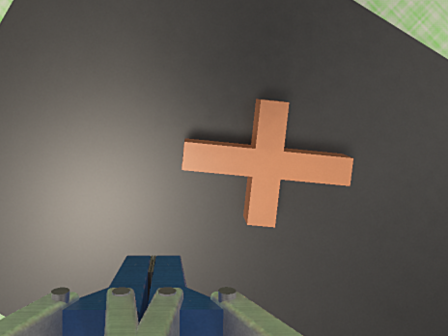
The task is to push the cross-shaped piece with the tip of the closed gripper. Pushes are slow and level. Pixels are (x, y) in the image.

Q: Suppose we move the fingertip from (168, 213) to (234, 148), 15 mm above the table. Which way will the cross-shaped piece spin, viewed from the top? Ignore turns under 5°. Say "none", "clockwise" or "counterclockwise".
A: clockwise
